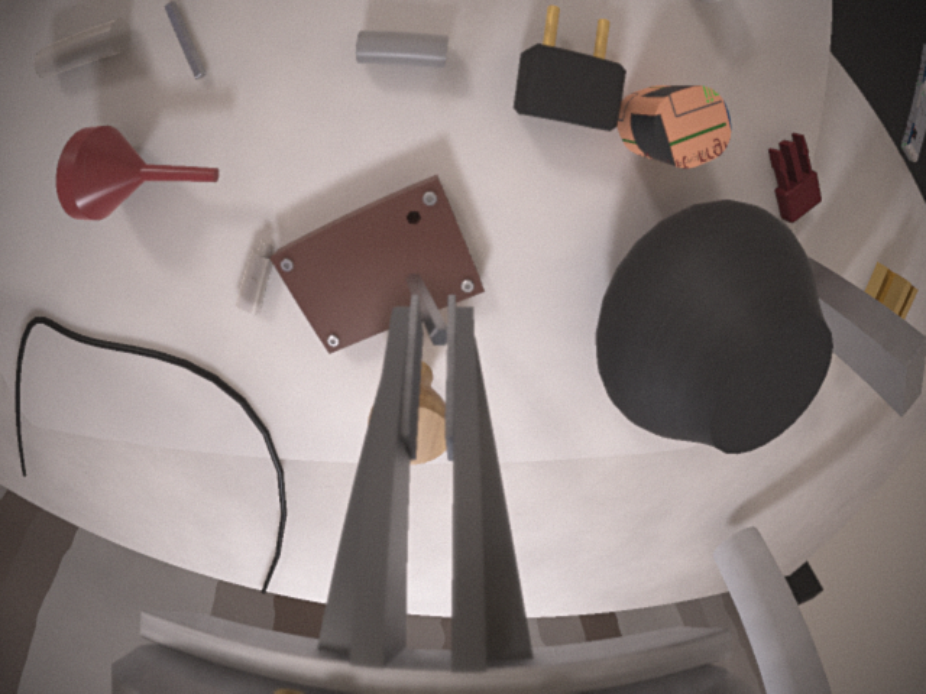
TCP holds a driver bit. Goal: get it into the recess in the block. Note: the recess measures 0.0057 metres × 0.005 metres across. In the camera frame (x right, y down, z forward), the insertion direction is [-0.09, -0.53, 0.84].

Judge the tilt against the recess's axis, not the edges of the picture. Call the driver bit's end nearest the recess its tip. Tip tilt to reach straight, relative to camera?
3° toward the camera.

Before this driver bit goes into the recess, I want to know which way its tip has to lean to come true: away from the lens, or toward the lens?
Toward the lens
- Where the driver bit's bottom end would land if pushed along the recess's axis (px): [414, 249]
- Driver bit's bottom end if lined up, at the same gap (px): [412, 241]

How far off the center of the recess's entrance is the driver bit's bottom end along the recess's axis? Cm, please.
Can't tell exactly from nearly end-on: roughly 2.30 to 4.00 cm. A side view would settle it.

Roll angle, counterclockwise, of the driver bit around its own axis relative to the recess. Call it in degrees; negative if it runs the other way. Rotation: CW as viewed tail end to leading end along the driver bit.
-3
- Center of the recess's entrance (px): [413, 217]

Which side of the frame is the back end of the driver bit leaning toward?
Right

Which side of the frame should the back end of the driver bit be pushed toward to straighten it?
Left

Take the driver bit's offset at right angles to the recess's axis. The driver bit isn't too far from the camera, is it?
Yes, it is.
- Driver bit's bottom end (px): [413, 280]
